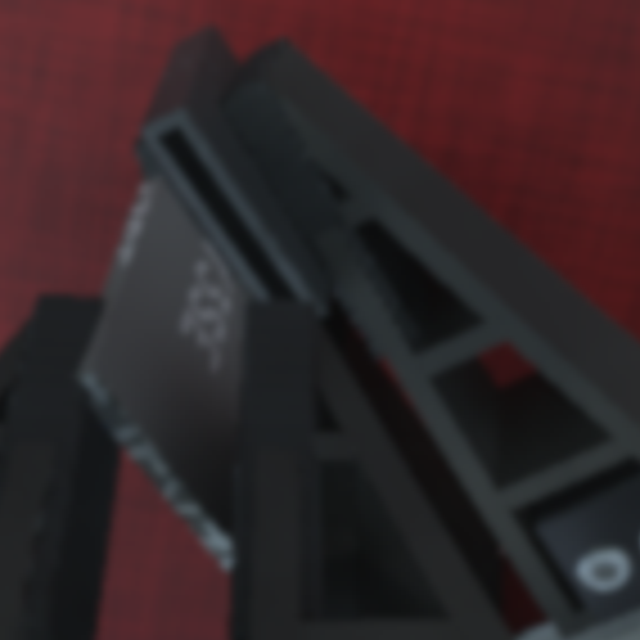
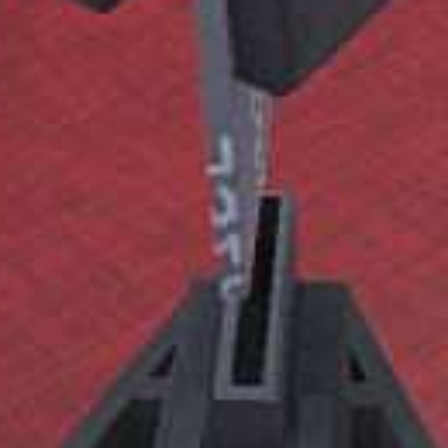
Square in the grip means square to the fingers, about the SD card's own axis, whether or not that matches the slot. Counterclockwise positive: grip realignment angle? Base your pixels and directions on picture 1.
-32°
